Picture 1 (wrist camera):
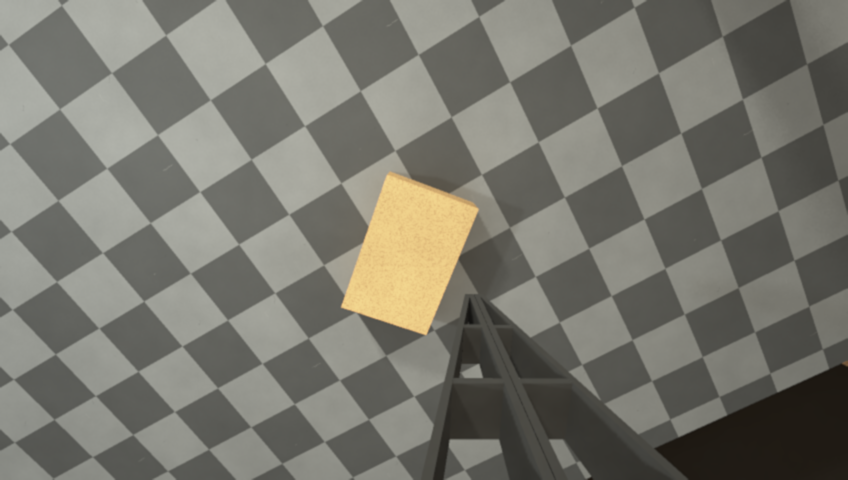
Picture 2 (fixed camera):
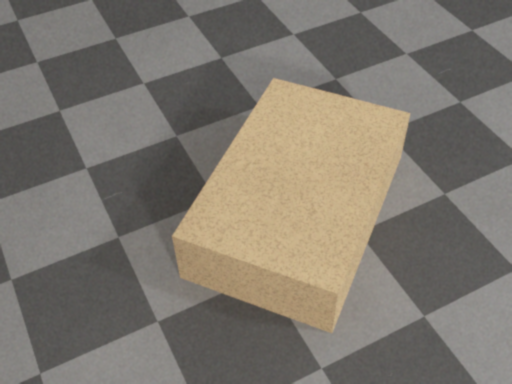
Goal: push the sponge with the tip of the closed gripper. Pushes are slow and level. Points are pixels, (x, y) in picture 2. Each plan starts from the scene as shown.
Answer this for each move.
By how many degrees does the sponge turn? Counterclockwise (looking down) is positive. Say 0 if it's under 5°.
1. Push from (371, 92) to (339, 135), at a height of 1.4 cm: 0
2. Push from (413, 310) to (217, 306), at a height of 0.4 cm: -38
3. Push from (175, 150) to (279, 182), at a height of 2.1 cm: 16
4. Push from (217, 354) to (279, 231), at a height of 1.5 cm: 0
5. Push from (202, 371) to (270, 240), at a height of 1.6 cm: 0
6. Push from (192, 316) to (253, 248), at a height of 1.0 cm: 0
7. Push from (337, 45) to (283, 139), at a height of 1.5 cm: 13
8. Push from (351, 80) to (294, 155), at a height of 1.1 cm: 13
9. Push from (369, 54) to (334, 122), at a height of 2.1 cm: 0
